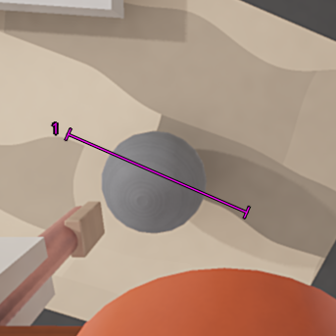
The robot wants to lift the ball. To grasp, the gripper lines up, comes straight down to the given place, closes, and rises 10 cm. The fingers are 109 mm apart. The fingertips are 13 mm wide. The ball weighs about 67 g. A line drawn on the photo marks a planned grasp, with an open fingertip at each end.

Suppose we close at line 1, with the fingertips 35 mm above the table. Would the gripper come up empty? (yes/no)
no
